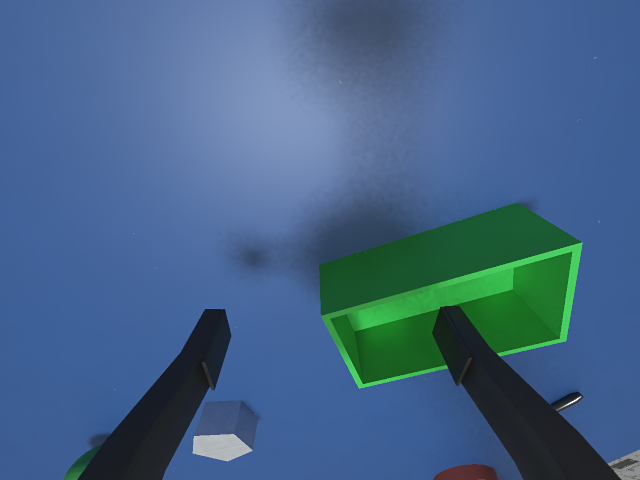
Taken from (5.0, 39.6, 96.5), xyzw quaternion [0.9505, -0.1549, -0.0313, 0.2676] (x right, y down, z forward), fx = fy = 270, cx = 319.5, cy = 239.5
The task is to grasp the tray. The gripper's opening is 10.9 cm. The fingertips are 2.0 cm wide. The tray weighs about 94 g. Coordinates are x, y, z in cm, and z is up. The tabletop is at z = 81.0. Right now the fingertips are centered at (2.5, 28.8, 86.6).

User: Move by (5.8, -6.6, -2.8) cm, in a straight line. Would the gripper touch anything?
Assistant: Yes
